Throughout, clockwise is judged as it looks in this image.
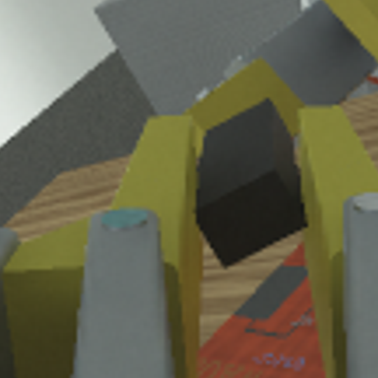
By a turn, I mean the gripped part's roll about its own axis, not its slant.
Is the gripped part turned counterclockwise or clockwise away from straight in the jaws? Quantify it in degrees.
counterclockwise, 25.5°
